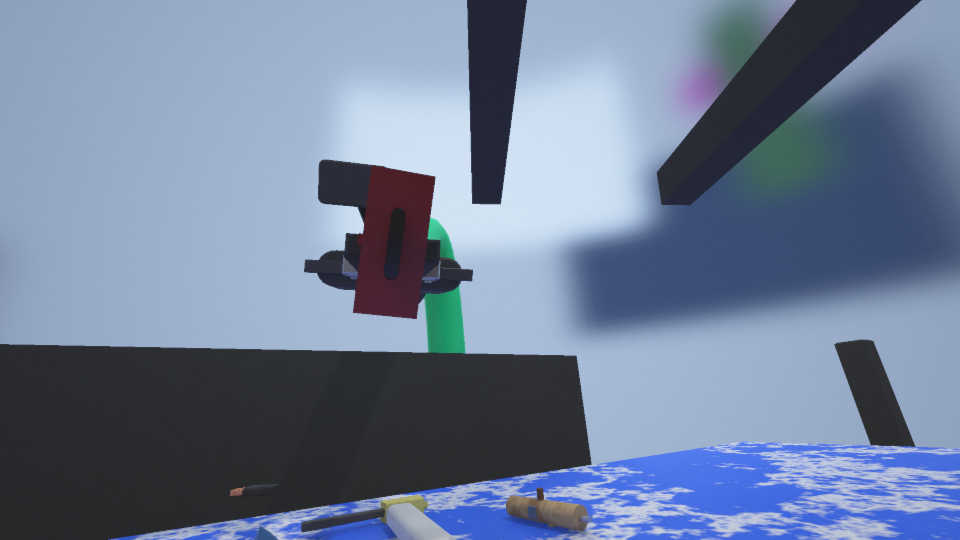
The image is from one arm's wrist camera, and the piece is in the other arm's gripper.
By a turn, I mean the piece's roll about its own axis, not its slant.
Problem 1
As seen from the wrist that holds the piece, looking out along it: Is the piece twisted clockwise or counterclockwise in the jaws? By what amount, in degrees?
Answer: Counterclockwise, 3.9°
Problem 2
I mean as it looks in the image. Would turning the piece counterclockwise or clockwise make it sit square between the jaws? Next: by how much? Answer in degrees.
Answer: Counterclockwise, 3.9°
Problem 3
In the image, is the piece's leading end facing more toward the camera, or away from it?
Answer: Toward
